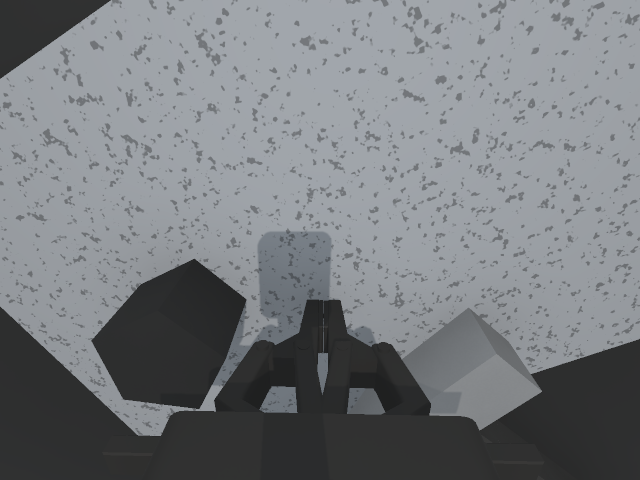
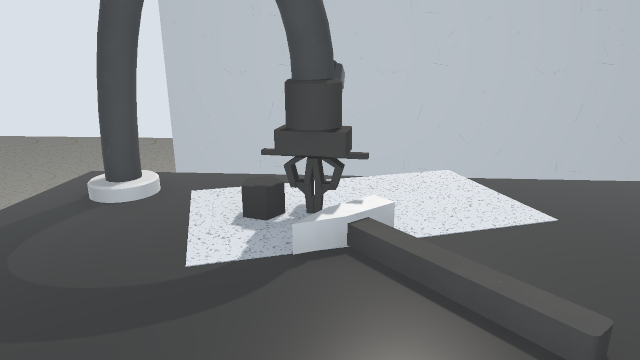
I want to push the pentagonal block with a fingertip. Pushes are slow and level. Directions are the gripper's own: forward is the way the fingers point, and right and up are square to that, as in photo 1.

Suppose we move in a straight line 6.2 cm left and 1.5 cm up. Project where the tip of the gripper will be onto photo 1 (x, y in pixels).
(184, 282)

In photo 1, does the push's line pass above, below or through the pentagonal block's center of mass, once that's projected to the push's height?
Above it

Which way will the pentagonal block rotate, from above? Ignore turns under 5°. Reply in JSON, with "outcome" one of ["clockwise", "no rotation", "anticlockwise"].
{"outcome": "anticlockwise"}

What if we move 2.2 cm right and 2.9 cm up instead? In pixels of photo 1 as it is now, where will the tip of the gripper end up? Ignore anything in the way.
(375, 257)
